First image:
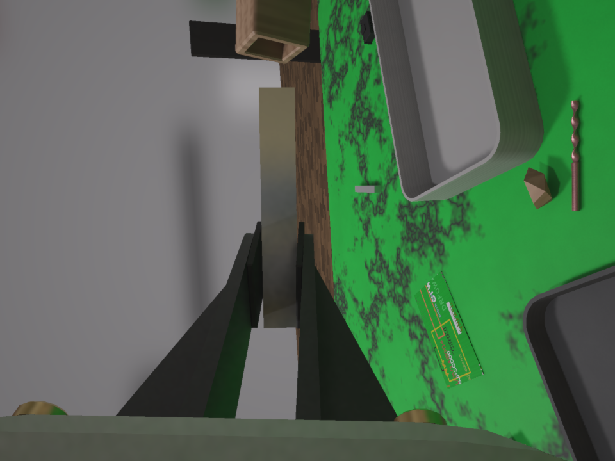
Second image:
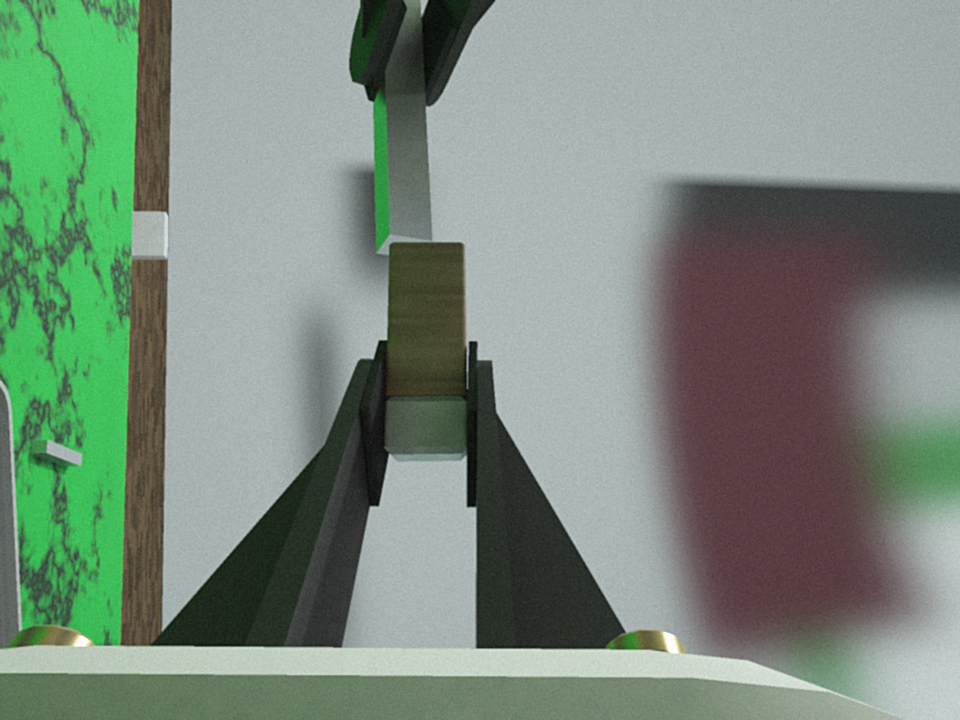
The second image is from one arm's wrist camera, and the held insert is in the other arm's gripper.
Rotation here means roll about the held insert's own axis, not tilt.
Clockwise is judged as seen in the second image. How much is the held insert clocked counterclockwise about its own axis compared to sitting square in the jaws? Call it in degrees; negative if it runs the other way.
4
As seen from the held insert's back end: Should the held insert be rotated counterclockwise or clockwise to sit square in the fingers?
counterclockwise
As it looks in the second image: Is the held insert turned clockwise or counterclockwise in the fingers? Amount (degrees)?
counterclockwise, 4 degrees
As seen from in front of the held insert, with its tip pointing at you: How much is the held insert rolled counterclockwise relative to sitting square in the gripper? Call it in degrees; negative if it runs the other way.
4
